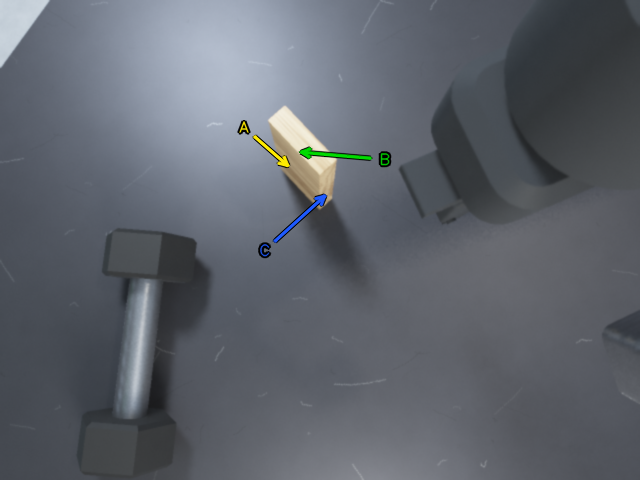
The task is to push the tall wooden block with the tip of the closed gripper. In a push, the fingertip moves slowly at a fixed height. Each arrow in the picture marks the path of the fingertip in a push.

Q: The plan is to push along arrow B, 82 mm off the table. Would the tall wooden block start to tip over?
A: Yes.
